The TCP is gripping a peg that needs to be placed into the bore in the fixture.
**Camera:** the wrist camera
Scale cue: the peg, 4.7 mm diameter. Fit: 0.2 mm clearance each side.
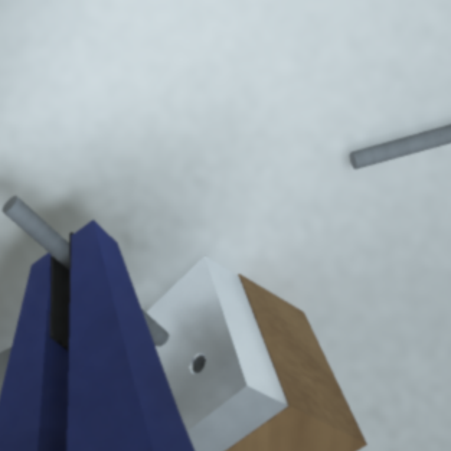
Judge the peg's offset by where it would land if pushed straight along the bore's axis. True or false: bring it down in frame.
True
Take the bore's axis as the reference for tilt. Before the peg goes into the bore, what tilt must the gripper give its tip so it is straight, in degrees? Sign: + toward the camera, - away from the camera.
+7°
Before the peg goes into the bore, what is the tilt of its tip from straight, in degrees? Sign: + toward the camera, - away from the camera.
-7°
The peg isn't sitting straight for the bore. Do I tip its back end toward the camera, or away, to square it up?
Away
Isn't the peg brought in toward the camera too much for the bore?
No
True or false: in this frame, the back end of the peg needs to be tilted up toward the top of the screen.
False
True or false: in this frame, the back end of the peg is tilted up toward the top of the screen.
True
